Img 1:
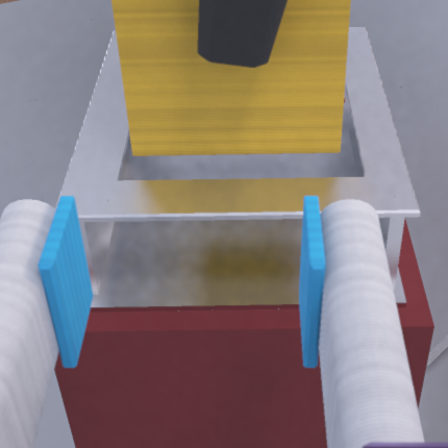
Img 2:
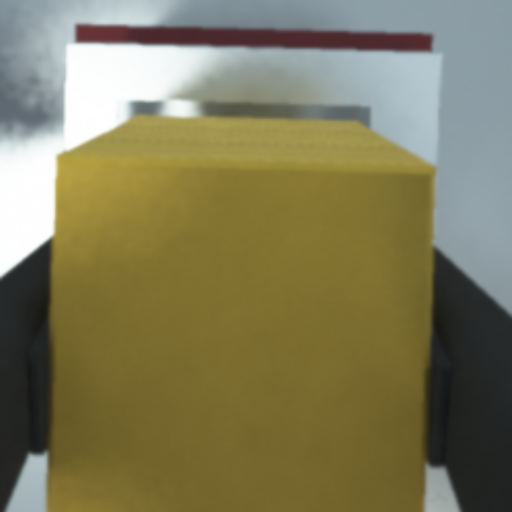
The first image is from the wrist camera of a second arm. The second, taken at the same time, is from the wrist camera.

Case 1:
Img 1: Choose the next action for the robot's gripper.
It's lined up and straight, so guide it straight in.
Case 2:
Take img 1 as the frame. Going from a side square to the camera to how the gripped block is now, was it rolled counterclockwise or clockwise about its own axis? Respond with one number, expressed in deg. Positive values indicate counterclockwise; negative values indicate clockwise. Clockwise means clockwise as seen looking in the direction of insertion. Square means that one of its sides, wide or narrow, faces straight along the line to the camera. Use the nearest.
-2
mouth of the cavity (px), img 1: (242, 107)
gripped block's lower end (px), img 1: (237, 98)
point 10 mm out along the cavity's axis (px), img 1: (241, 72)
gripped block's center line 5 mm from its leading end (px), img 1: (237, 81)
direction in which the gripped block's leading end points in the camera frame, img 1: [0.01, 0.83, 0.55]
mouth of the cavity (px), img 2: (239, 229)
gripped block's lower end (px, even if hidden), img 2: (243, 226)
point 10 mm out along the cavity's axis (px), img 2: (239, 241)
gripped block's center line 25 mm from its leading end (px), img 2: (242, 261)
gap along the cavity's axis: 2.1 mm
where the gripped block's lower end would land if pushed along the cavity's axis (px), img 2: (243, 224)
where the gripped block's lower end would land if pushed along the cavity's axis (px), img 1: (237, 106)
